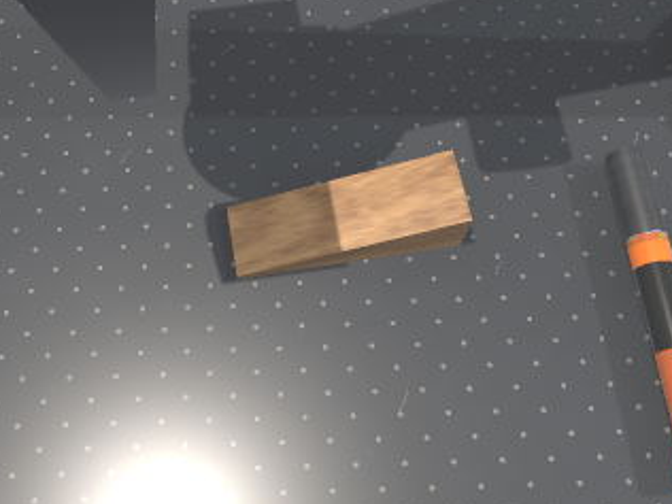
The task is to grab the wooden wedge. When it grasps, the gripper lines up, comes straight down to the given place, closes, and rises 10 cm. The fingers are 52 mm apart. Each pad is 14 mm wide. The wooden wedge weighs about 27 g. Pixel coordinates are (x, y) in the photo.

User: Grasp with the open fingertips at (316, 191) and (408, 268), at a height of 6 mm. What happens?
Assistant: A finger hits the wooden wedge on the way in.
